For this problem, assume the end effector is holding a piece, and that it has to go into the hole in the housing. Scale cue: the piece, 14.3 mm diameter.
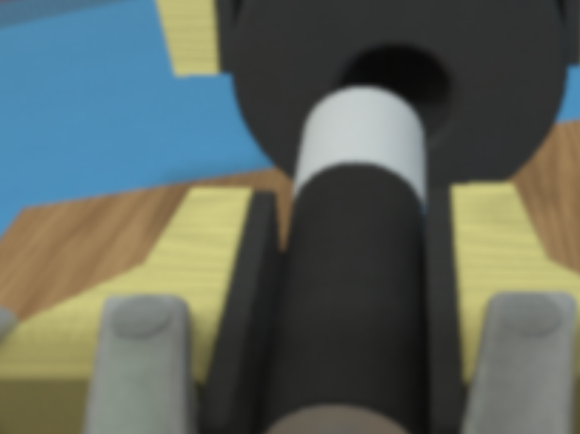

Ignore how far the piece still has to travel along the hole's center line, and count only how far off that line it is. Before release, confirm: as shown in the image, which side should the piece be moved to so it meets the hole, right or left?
Right

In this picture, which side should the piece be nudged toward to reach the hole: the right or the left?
It should be nudged toward the right.

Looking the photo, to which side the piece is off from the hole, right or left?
Left
